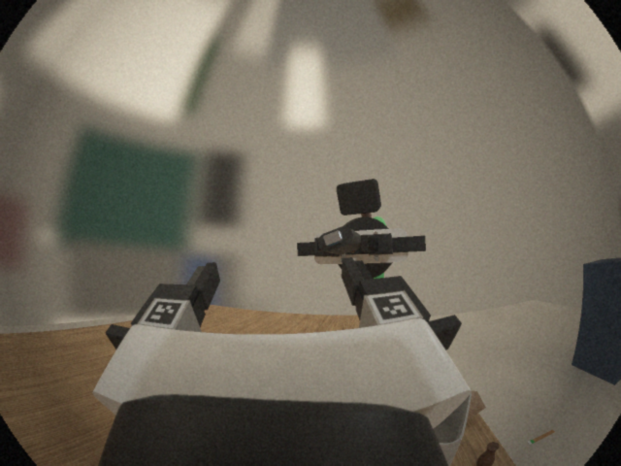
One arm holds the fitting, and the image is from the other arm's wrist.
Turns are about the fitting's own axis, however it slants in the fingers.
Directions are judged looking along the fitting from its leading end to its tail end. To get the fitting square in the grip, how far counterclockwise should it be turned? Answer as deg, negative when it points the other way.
-17
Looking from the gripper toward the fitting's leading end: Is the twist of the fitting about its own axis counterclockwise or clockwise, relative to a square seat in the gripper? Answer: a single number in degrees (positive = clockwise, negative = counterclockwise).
17
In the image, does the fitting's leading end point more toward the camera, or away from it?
Toward
